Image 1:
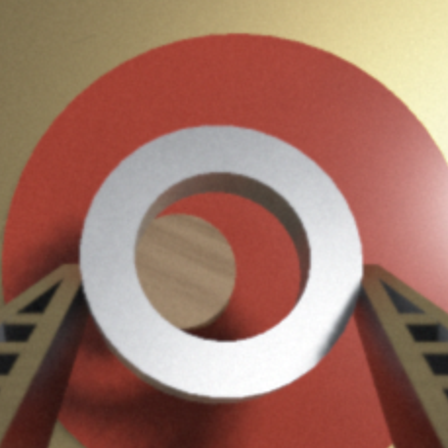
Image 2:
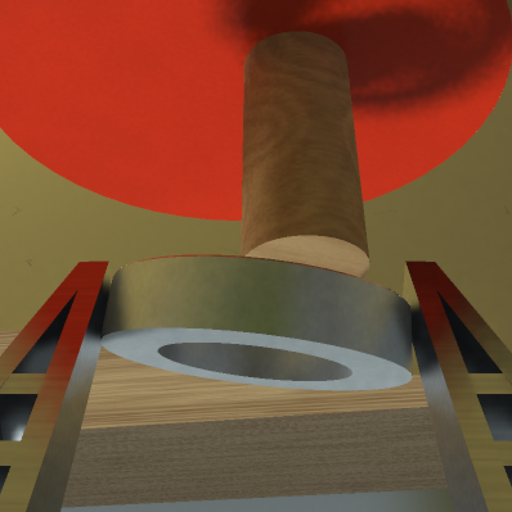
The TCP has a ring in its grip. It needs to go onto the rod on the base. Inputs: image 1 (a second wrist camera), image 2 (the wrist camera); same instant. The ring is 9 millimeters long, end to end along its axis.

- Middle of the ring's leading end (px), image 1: [217, 270]
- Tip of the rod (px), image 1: [178, 271]
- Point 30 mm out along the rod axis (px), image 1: [167, 254]
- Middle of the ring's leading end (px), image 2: [260, 298]
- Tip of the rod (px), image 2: [305, 267]
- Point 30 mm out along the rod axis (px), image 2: [315, 484]
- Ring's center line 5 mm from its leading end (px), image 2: [257, 333]
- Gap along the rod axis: 5.2 mm
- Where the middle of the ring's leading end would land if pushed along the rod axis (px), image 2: [260, 266]
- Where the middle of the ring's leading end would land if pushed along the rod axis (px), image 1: [218, 272]
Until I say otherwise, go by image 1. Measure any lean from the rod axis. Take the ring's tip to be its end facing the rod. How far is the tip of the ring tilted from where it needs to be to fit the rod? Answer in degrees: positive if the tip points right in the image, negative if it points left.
-6°
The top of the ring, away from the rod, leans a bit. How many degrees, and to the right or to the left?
6° to the right
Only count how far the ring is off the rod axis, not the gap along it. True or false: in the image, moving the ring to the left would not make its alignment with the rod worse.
True
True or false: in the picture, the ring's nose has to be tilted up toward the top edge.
True
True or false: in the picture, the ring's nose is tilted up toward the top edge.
False
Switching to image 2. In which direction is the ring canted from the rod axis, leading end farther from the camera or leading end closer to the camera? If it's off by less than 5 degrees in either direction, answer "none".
Closer
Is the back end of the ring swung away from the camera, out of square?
Yes
